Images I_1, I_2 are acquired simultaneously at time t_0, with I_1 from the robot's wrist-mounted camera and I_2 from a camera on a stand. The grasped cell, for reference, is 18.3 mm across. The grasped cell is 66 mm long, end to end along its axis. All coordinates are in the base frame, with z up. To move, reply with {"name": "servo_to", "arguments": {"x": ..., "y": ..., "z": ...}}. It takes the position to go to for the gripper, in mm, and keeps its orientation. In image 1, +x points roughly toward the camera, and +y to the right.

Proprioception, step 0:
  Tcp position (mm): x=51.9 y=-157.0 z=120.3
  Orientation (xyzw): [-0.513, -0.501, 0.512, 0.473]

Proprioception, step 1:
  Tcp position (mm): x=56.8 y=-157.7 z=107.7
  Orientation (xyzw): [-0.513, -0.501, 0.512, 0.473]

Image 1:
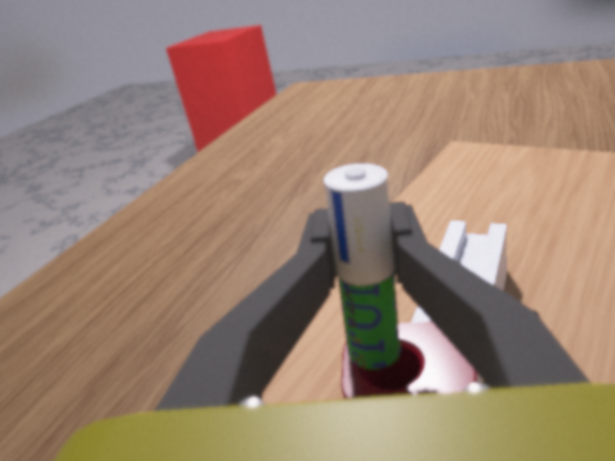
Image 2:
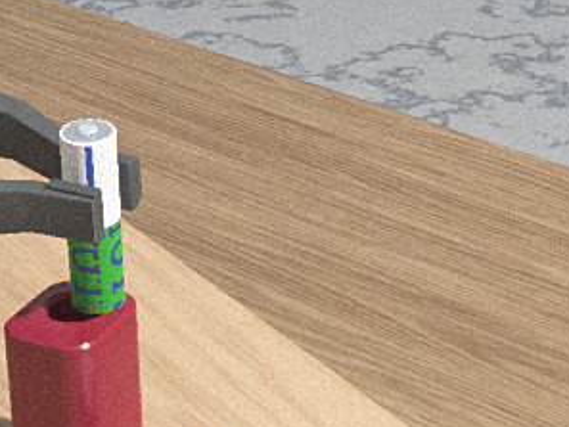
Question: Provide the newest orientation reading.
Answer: [-0.513, -0.501, 0.512, 0.473]

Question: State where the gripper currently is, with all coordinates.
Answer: x=56.8 y=-157.7 z=107.7

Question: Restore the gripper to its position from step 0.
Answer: {"name": "servo_to", "arguments": {"x": 51.9, "y": -157.0, "z": 120.3}}

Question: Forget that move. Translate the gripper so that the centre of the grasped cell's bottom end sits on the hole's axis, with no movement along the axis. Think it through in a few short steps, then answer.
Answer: Now at x=56.8 y=-157.7 z=107.7
Move by x=5.9 y=5.8 z=0.0
x: 56.8 + 5.9 = 62.7
y: -157.7 + 5.8 = -151.9
z: 107.7 + 0.0 = 107.7
So: {"name": "servo_to", "arguments": {"x": 62.7, "y": -151.9, "z": 107.7}}
